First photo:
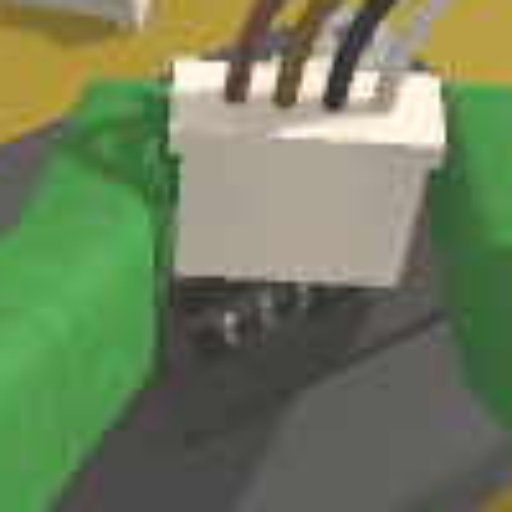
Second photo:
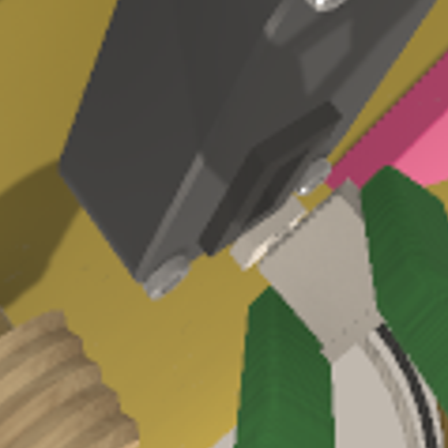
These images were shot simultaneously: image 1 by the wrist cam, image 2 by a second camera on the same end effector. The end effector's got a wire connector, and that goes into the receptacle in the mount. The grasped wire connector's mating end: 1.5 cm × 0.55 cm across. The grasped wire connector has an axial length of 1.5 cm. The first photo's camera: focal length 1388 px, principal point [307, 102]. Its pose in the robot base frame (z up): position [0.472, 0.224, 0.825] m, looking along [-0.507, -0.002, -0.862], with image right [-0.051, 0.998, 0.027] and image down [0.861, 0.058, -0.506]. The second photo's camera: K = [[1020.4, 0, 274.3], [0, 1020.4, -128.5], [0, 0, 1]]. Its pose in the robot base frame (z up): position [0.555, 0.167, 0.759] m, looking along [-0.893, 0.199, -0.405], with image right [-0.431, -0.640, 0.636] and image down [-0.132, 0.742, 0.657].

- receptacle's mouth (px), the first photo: [285, 283]

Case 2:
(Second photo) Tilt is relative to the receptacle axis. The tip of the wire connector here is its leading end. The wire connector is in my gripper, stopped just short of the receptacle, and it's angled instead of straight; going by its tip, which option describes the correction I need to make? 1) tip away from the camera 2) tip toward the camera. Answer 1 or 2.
1
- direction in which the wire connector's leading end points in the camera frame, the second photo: [-0.68, -0.72, 0.17]
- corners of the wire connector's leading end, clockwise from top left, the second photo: [269, 247], [348, 177], [338, 193], [255, 266]

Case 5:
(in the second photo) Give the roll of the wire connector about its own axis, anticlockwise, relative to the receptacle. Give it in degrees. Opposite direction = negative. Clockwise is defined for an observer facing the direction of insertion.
-28

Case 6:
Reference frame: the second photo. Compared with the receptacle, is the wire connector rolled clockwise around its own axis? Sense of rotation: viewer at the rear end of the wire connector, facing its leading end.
yes
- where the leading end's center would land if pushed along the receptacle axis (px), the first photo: [284, 281]
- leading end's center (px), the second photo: [302, 221]
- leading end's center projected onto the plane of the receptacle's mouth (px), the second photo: [275, 188]
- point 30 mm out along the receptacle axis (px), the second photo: [439, 391]

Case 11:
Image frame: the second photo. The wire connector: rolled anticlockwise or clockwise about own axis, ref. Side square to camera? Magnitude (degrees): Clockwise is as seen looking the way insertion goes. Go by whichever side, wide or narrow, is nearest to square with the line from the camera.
anticlockwise, 27°
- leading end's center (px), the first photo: [285, 251]
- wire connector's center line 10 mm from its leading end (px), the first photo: [300, 153]
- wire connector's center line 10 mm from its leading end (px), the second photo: [357, 283]

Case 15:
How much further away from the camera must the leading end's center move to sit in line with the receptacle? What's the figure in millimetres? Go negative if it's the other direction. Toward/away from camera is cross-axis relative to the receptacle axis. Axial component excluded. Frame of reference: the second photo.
-0.1
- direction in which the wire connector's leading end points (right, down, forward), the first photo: [-0.10, 0.69, 0.71]

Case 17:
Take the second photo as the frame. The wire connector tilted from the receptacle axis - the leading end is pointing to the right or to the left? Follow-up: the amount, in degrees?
left, 2°
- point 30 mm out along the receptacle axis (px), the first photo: [293, 60]
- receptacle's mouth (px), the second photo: [275, 189]
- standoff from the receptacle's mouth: 5.3 mm
